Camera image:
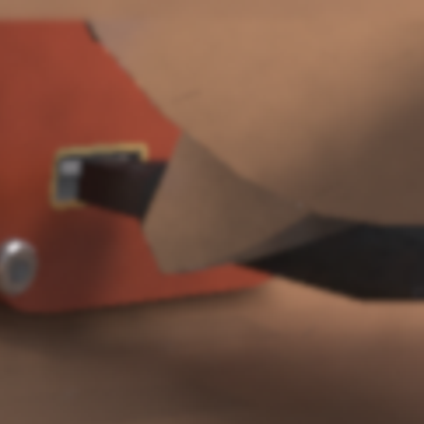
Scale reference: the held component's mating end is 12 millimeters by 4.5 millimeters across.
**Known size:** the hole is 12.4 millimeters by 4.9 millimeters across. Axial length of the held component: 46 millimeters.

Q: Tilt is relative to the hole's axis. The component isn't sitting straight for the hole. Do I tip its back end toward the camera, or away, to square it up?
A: Away
